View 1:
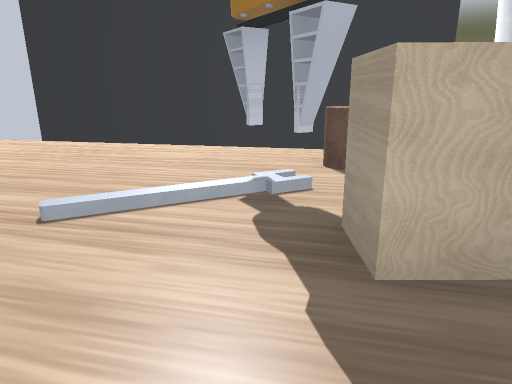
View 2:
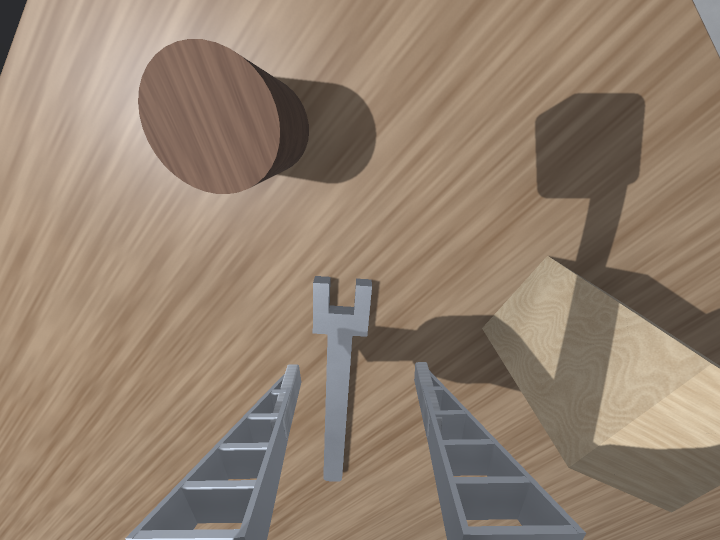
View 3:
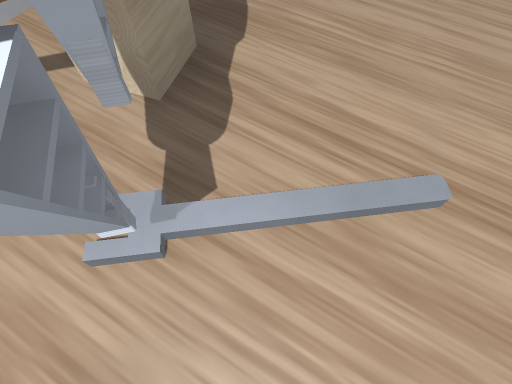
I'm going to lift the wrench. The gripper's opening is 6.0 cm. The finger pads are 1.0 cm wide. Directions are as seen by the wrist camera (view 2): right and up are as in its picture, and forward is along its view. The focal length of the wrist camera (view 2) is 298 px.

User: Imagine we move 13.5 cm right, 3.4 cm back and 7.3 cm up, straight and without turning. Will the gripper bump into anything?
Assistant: Yes

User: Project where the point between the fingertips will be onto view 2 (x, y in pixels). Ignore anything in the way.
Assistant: [684, 224]
